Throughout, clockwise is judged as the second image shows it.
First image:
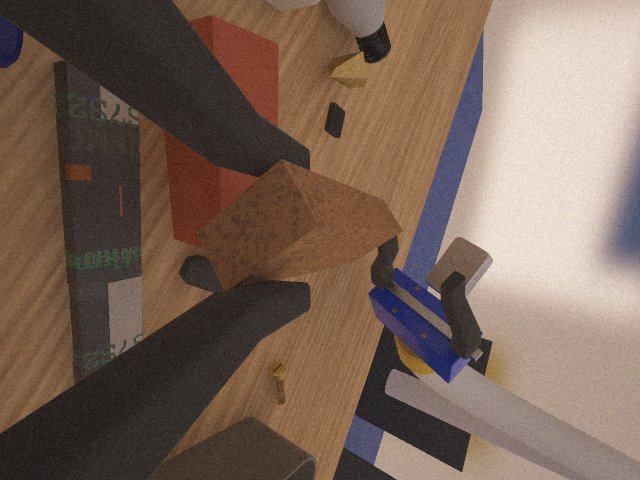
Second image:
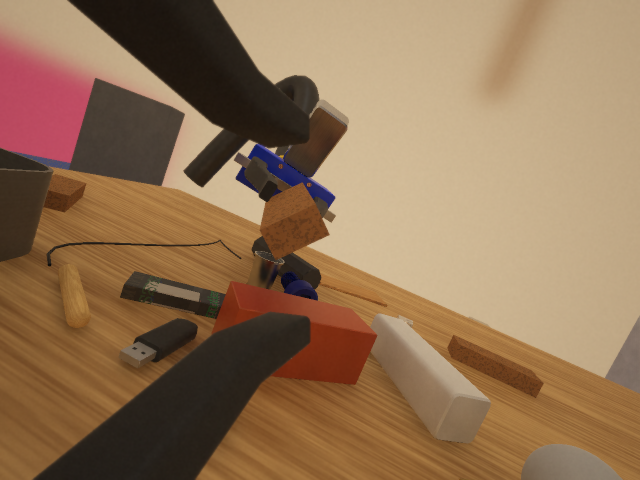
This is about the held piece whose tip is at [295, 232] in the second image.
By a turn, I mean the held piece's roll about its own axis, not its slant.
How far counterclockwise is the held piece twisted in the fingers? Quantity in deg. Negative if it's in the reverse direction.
-32

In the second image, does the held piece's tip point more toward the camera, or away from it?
Toward
